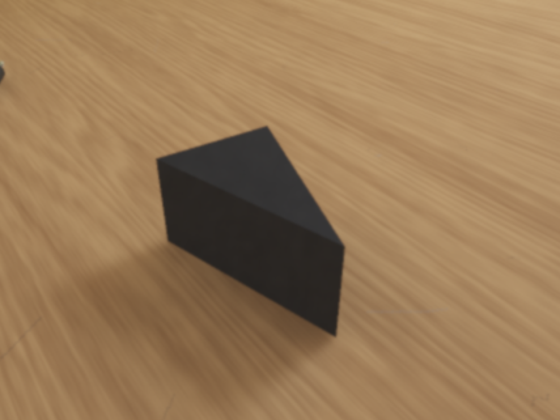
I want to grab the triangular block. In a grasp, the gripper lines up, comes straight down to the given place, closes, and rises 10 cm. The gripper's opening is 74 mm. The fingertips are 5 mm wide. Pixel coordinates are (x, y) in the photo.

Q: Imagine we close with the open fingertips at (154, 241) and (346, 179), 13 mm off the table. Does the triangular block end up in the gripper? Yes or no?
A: Yes
